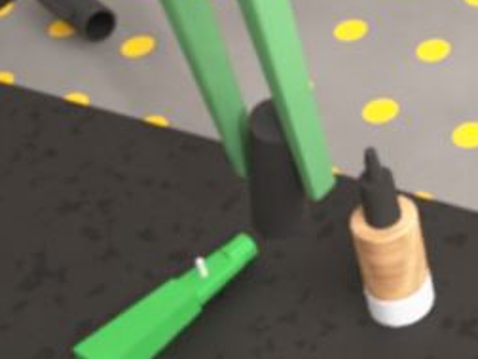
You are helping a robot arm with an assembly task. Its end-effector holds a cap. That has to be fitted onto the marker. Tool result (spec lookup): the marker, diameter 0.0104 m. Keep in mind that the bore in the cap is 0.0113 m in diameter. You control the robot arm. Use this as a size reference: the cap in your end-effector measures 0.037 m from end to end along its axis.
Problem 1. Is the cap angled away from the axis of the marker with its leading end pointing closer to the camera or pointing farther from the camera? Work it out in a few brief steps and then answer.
Leading end at (279, 217)
30 mm back along its center line: (279, 139)
If it were straight, that would be at (254, 125)
The difference has a component of 16.0 px closer to the camera
At about 2.64 px/mm, that's 16.0 / 2.64 = 6.1 mm
Its back end leans asin(6.1 / 30) = 12° that way, so its leading end points farther from the camera
Answer: Farther
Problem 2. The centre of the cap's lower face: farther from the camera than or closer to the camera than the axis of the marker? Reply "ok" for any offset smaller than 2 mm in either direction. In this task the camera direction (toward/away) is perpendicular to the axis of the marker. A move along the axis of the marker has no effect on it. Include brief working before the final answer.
Leading end at (279, 217), marker at (369, 151)
Gap along the axis ≈ 2.3 mm
Pushed straight on, it lands at (281, 223)
Its miss has a component of 47.0 px closer to the camera
Scale that way ≈ 2.57 px/mm
Offset = 47.0 / 2.57 = 18.3 mm
Answer: Closer
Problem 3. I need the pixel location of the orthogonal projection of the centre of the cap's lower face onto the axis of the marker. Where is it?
(368, 144)
